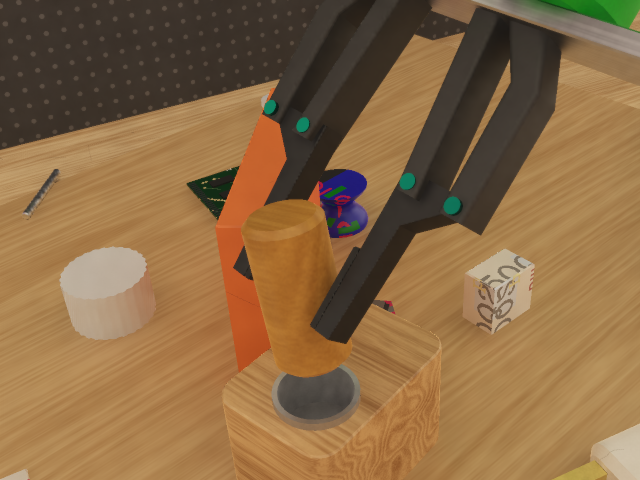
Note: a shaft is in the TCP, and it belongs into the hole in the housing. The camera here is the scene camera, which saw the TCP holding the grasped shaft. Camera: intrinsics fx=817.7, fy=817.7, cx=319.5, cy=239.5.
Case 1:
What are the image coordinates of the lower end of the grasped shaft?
[314, 357]
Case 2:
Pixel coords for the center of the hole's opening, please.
[315, 390]
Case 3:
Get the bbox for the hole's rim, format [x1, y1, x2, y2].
[277, 362, 354, 419]
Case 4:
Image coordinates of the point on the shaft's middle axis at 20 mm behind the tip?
[301, 300]
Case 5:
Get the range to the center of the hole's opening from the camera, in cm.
25.5 cm
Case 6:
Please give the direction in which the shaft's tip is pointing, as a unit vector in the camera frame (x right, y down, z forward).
[0.19, 0.88, 0.43]
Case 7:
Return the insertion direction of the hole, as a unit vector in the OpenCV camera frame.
[0.06, 0.82, 0.58]
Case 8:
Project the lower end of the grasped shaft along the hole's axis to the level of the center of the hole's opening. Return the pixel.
[317, 388]
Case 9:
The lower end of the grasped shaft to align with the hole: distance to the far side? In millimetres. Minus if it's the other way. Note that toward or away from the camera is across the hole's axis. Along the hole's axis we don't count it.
-0.9
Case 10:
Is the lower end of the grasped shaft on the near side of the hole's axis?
No
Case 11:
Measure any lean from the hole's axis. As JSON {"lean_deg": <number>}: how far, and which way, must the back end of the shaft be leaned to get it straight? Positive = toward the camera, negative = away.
{"lean_deg": 10}
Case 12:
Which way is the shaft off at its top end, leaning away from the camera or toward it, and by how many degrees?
Away from the camera, 10°
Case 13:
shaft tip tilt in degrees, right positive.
7
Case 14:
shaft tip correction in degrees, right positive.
-7
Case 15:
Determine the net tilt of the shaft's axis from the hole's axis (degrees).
12°
